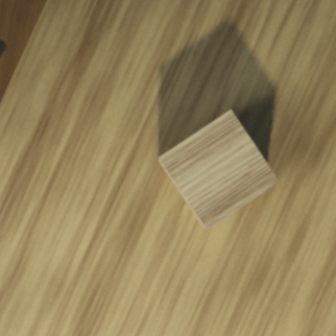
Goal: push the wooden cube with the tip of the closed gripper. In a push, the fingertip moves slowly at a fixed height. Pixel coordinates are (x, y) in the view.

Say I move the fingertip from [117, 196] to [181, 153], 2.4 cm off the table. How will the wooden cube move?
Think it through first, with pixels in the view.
In the view, it goes mostly right.
The center of mass is at [215, 170].
The push's line passes above the center of mass.
Pushing right, above the center of mass, turns it clockwise.
Answer: It slides, and turns clockwise by about 35° (seen from above).
